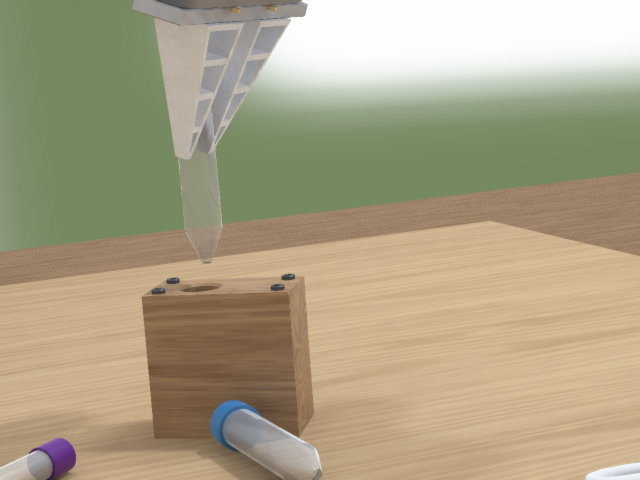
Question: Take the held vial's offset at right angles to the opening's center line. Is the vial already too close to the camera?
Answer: No
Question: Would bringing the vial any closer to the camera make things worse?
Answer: No
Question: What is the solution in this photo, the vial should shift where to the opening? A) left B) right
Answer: A
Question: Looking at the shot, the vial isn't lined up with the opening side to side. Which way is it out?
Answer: Right
